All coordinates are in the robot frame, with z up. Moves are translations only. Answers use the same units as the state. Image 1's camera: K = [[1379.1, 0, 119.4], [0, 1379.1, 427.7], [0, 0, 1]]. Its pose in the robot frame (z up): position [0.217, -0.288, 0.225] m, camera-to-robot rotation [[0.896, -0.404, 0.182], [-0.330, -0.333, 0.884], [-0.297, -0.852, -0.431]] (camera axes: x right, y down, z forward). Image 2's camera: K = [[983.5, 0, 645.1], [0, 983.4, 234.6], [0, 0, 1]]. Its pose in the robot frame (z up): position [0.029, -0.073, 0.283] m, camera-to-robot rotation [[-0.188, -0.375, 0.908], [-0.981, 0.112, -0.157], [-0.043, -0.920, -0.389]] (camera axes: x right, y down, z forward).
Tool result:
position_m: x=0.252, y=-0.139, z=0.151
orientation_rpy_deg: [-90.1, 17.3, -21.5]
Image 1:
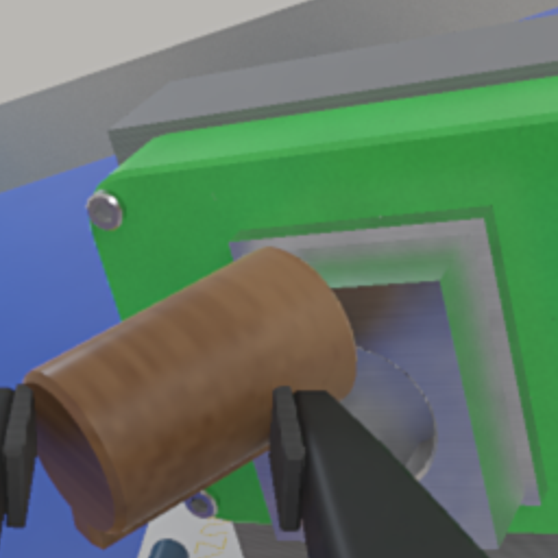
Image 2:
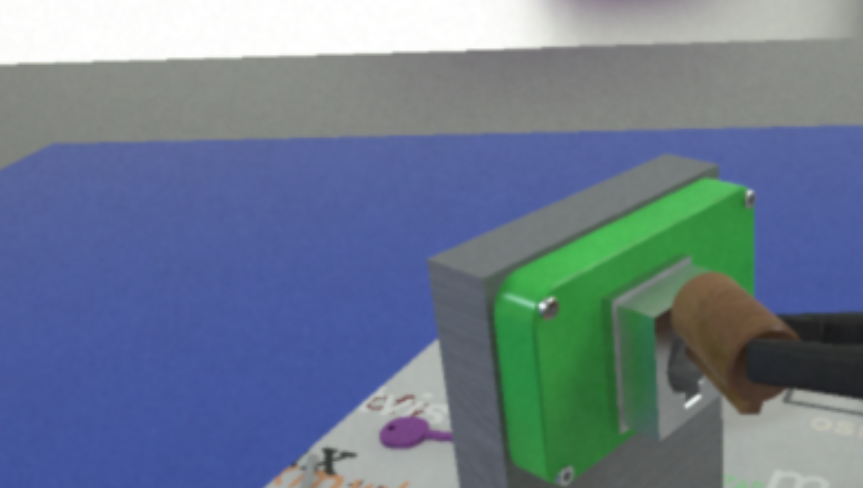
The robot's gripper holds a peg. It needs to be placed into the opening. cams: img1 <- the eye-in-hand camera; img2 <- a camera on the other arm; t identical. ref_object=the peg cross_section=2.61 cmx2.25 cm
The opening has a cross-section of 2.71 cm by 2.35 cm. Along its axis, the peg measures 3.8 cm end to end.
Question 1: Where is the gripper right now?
x=0.252, y=-0.139, z=0.151
